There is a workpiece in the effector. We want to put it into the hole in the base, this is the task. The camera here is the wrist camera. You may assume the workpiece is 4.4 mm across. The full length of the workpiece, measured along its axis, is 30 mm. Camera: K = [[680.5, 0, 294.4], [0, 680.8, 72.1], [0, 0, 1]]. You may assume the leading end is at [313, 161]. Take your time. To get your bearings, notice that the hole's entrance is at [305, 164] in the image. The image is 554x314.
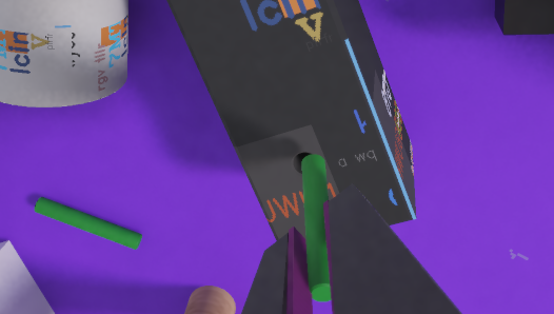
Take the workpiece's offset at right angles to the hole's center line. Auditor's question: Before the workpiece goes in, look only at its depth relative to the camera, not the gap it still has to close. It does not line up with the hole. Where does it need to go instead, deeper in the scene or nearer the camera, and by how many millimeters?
Deeper in the scene, 3.8 mm
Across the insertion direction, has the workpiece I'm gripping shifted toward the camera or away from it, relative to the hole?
It has shifted toward the camera.
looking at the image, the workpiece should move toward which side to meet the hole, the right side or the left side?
the left side
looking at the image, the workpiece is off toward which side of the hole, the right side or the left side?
the right side
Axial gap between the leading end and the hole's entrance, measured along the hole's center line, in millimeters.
5.0 mm
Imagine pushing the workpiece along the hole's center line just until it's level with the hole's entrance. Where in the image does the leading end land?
[316, 149]
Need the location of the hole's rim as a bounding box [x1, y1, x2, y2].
[292, 153, 317, 175]
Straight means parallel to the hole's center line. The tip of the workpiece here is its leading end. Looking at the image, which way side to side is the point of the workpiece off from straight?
Left
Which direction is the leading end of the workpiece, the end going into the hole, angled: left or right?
left
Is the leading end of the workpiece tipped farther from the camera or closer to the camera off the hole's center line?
Closer
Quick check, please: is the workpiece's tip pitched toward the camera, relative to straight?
Yes
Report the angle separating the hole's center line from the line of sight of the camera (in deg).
29.3°
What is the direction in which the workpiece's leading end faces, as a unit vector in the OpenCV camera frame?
[-0.03, -0.58, 0.82]
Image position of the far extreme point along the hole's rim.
[302, 175]
